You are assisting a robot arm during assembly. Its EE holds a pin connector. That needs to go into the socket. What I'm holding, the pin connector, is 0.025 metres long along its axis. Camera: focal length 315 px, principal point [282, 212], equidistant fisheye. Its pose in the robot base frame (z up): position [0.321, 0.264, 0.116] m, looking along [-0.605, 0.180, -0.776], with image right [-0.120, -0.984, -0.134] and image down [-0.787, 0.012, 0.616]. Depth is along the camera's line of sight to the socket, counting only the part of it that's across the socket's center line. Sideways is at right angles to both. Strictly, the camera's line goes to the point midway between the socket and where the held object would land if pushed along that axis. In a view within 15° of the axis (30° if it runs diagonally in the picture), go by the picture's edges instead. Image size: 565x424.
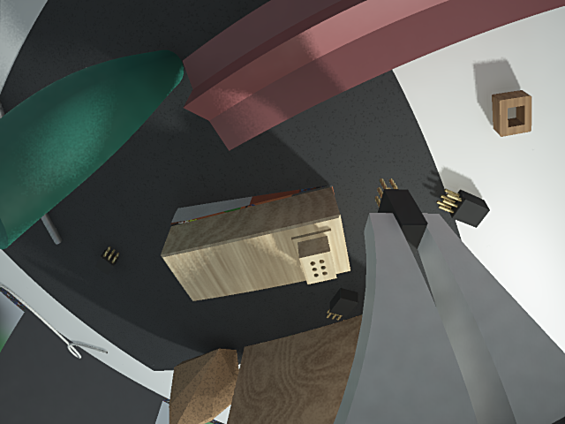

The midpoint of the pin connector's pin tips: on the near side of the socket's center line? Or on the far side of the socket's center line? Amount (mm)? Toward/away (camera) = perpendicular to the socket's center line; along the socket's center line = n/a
Near side, 27.3 mm

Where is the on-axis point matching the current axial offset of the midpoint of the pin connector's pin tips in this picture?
[318, 269]

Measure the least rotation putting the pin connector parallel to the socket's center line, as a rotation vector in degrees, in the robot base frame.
[0, 2, 0]

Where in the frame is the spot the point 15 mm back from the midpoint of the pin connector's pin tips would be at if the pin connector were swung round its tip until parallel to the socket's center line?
[398, 216]

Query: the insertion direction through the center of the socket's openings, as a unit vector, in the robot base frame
[-0.02, 0.17, -0.99]

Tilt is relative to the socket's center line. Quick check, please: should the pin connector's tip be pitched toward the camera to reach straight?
No

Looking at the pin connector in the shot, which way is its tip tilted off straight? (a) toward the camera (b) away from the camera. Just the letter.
a

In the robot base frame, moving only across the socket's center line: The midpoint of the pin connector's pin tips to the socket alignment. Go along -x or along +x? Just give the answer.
-x

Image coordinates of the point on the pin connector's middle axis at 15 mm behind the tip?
[398, 218]

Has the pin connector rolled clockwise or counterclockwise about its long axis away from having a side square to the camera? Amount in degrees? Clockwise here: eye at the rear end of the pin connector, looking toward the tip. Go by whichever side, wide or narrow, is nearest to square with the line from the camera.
Clockwise, 36 degrees

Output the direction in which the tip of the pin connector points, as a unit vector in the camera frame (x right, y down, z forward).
[-0.04, -0.62, 0.78]

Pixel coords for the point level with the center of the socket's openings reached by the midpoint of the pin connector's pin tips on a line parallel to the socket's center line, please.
[383, 188]

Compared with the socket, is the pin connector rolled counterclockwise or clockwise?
Clockwise

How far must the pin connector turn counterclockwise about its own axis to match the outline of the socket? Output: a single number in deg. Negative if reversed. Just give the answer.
17

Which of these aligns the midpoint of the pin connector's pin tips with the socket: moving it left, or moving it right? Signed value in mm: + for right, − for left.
-30.6

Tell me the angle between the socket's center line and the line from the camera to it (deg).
47 degrees

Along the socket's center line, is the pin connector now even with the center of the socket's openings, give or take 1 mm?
Yes

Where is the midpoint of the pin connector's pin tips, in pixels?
[383, 189]

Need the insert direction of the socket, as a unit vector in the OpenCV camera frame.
[-0.03, -0.59, 0.81]

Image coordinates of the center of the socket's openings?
[318, 268]

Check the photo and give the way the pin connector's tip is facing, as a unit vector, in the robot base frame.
[0.02, 0.18, -0.98]
